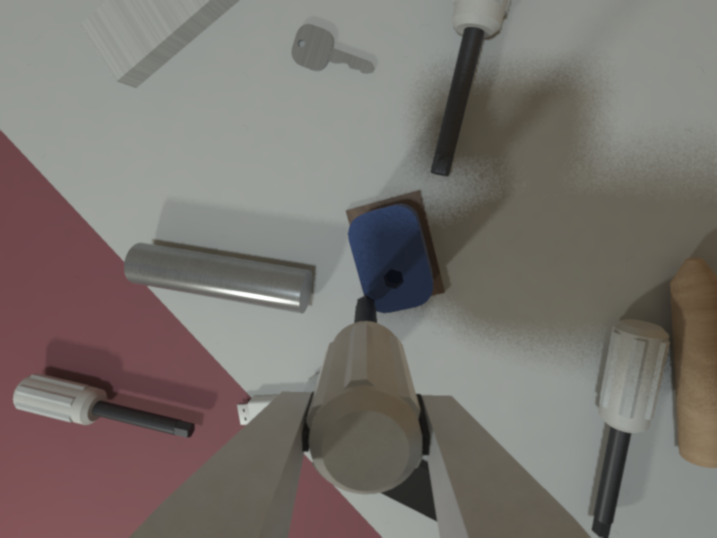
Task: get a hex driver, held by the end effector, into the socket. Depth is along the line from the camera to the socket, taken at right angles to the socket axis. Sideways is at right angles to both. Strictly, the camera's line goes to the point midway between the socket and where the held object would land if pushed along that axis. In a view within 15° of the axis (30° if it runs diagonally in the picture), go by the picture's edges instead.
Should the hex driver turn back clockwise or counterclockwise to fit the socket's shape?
counterclockwise

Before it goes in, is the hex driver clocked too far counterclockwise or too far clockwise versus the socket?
clockwise

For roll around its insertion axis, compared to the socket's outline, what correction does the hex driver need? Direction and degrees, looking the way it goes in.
Counterclockwise 16.4°

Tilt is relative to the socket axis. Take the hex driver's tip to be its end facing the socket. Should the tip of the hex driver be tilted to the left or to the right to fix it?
The tip should be tilted to the right.

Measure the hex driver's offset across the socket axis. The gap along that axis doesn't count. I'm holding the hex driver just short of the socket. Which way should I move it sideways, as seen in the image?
Right.

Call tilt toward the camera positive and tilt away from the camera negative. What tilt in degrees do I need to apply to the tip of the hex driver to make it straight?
+5.5°

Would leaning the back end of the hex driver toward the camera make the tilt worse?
Yes

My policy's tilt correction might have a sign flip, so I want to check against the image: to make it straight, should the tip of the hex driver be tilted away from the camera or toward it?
The tip should be tilted toward the camera.

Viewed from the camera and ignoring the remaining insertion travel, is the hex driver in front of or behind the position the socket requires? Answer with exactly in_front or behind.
behind

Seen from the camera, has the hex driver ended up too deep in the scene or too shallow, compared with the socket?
Too deep

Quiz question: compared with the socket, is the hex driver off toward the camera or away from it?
Away from it
